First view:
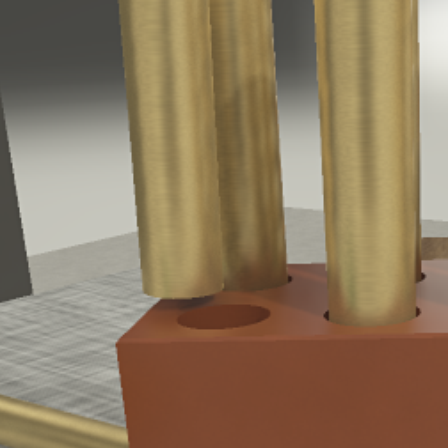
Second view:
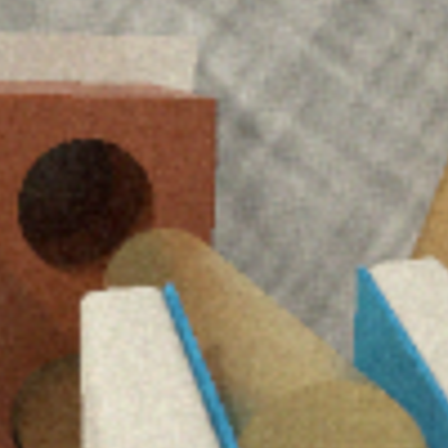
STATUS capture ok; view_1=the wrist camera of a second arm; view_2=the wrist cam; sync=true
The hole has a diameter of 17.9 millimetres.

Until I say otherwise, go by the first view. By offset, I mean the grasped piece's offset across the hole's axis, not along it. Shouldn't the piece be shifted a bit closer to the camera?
Yes

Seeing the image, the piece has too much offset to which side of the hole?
The left

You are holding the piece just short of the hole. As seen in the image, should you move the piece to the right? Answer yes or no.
Yes

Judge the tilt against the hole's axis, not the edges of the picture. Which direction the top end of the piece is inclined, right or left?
It is inclined to the right.

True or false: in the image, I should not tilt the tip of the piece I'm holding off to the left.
True
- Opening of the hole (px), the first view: (223, 316)
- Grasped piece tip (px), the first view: (183, 288)
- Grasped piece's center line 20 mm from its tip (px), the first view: (176, 185)
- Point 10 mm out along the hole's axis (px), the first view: (218, 263)
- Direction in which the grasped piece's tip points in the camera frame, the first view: [0.03, 0.91, 0.41]
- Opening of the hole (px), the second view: (86, 207)
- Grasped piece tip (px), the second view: (164, 290)
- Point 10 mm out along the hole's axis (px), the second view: (96, 215)
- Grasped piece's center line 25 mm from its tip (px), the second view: (192, 323)
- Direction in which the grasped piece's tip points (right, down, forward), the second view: [0.03, -0.02, 1.00]
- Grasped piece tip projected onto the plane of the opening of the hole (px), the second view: (160, 287)
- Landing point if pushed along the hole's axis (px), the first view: (184, 303)
